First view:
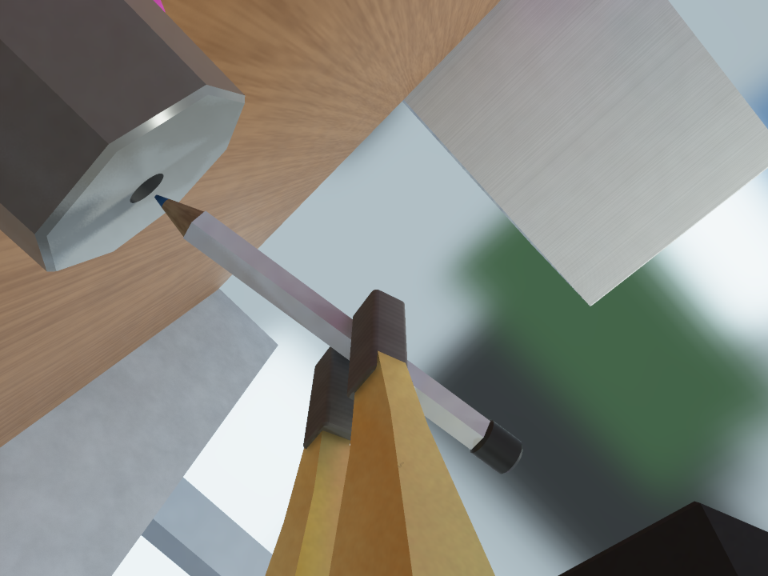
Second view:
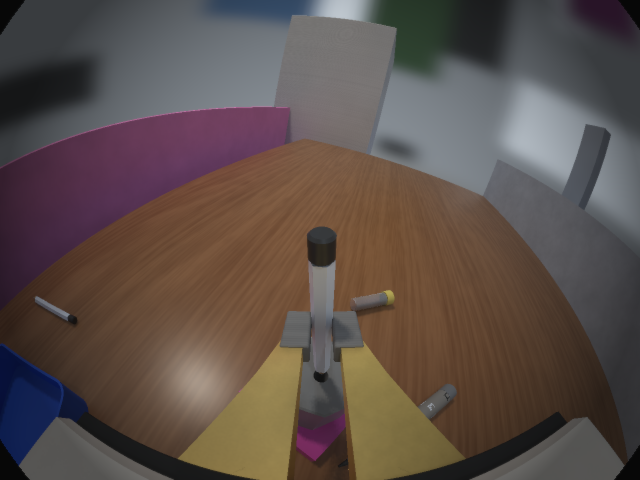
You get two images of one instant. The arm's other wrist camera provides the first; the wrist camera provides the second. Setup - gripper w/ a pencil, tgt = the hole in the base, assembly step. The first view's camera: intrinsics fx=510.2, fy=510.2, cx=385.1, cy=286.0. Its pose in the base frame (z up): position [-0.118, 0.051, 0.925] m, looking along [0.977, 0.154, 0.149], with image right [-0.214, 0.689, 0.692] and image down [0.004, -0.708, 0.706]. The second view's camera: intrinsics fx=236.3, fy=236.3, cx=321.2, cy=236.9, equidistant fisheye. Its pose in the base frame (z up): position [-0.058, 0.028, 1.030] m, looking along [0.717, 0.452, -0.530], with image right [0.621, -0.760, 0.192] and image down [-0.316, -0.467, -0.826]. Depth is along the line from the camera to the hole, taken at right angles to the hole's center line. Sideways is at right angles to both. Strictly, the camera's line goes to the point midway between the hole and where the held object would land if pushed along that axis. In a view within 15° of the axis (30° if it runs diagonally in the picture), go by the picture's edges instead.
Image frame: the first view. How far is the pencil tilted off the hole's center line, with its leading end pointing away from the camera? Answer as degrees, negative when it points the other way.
8

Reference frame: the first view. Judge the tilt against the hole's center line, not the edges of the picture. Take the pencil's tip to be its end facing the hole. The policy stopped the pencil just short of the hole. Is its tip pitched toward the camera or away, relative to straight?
Its tip is pitched away from the camera.

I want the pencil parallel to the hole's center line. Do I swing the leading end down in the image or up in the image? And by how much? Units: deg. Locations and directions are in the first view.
8° up

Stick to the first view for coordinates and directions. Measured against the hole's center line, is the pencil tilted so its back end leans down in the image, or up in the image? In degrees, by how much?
8° up
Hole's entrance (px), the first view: (147, 188)
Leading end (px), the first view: (155, 196)
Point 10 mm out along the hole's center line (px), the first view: (179, 219)
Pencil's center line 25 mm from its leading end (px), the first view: (243, 260)
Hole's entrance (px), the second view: (321, 375)
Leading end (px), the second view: (321, 374)
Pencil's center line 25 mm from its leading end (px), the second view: (321, 356)
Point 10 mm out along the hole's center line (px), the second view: (324, 369)
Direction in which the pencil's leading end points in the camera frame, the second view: [0.00, 0.83, 0.56]
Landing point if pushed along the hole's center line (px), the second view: (320, 375)
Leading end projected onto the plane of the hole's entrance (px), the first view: (147, 188)
